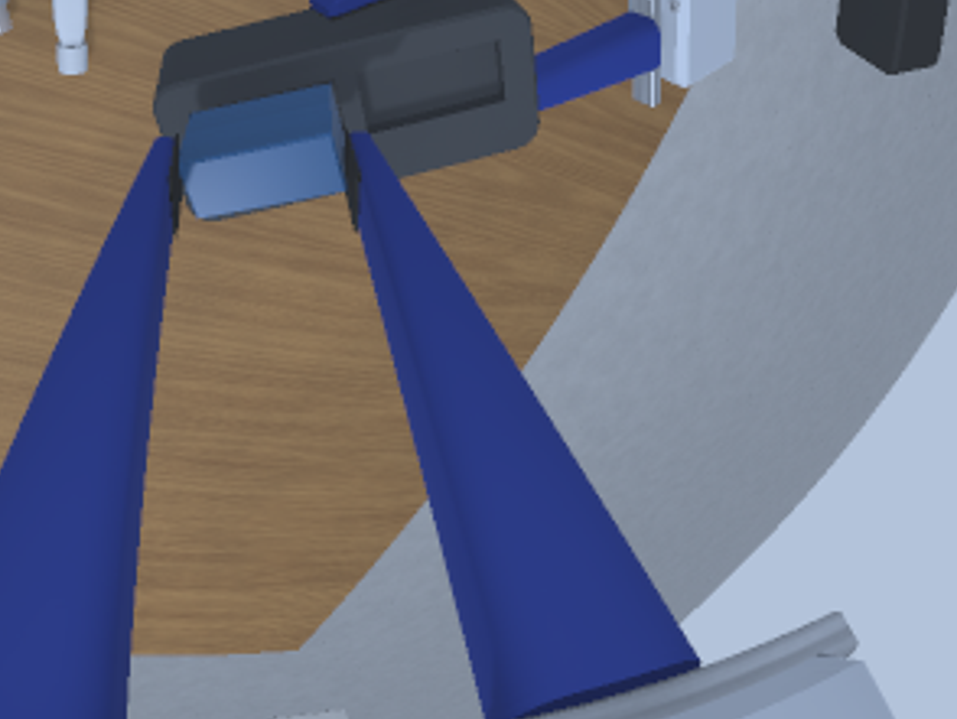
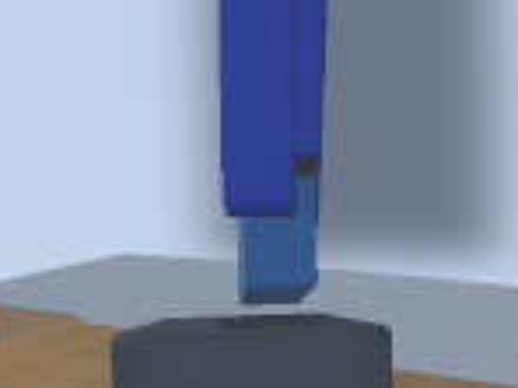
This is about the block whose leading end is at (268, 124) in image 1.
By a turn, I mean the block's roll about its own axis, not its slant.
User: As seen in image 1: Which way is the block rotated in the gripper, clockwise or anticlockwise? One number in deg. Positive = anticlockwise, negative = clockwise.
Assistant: 14.8
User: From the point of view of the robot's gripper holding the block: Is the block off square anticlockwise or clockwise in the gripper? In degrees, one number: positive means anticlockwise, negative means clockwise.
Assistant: 14.8
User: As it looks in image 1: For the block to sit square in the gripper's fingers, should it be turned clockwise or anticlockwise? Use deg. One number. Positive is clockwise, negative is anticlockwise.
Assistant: 14.8
